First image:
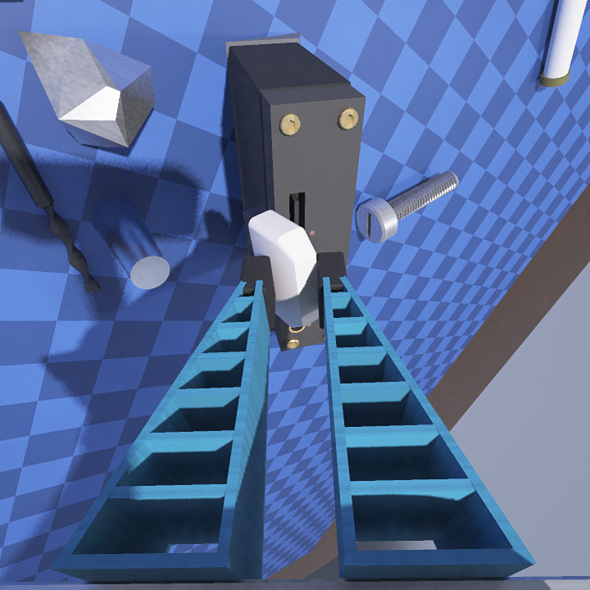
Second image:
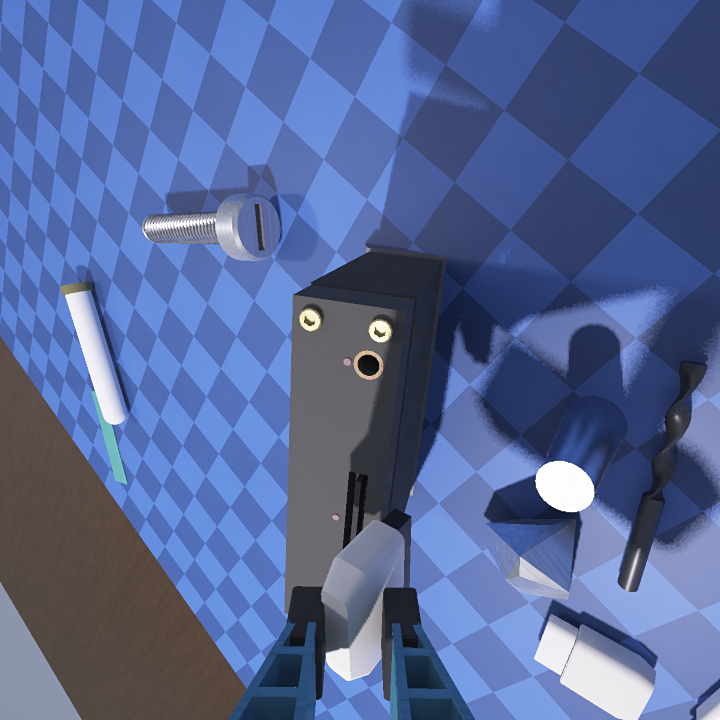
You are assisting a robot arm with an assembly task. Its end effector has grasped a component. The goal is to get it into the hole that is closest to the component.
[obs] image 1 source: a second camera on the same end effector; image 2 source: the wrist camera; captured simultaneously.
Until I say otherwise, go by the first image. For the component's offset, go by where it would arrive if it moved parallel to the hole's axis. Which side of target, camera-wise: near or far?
Near.
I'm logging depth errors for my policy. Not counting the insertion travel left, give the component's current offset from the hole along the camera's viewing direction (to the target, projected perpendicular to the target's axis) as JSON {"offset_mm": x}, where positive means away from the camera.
{"offset_mm": -5.6}
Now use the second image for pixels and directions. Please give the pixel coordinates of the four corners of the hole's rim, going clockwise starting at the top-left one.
(348, 471), (368, 475), (358, 567), (341, 562)
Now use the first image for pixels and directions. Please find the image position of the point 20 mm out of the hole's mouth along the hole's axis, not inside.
(312, 267)
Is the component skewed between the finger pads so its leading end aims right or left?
Left
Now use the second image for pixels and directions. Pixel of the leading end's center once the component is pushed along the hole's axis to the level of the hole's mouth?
(407, 537)
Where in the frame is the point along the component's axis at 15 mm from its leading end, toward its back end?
(369, 597)
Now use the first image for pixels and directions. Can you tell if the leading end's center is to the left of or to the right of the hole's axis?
Left
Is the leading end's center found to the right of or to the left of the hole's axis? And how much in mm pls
15.4 mm left
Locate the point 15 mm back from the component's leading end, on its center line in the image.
(283, 271)
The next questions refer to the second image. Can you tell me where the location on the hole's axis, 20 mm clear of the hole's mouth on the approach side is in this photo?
(332, 571)
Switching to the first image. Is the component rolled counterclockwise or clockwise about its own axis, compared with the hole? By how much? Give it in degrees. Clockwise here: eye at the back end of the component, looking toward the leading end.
4 degrees counterclockwise
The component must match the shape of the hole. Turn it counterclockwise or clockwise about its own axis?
Clockwise
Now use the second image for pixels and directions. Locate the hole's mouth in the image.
(354, 521)
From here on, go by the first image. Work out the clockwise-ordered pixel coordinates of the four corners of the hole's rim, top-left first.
(289, 194), (305, 191), (304, 269), (290, 271)
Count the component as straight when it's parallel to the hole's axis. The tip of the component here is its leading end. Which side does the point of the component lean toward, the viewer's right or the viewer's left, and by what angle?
The viewer's left, 23°
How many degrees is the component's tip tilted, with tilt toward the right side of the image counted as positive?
-23°
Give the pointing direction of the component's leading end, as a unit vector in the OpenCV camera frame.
[-0.60, -0.47, 0.65]
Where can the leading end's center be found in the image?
(258, 252)
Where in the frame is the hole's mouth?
(297, 234)
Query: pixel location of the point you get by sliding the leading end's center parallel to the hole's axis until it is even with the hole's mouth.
(253, 238)
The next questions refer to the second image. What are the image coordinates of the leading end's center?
(402, 559)
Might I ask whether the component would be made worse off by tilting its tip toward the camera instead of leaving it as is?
Yes
